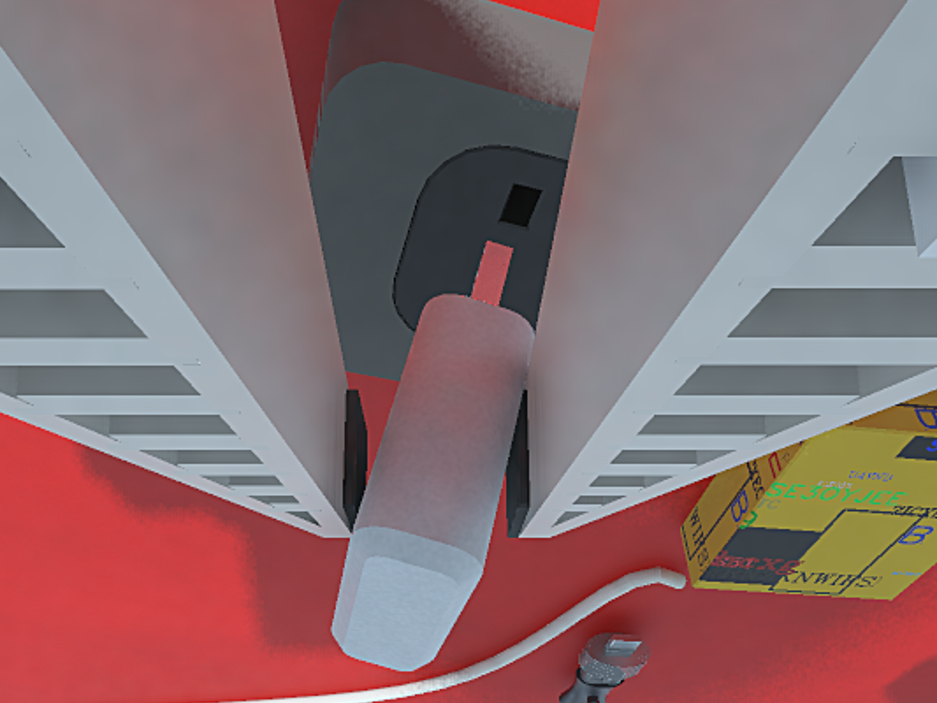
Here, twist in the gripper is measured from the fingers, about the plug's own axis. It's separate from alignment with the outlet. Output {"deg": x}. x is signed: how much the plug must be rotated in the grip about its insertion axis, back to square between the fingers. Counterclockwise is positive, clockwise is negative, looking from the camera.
{"deg": 11}

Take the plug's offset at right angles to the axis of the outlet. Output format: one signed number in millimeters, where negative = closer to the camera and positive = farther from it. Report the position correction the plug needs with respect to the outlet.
1.5

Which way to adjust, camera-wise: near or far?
Far.

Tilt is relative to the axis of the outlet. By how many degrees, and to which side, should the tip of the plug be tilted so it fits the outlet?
14° to the left

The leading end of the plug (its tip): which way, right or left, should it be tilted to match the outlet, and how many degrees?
Left, 14°

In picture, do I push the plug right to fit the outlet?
Yes

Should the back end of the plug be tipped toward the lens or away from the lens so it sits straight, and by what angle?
Toward the lens, 3°

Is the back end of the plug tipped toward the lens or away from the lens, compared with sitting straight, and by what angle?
Away from the lens, 3°

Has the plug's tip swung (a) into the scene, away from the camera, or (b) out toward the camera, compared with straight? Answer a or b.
b

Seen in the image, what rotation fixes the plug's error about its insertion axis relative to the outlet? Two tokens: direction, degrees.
clockwise 4

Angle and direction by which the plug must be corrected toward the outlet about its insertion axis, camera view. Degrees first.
4° clockwise
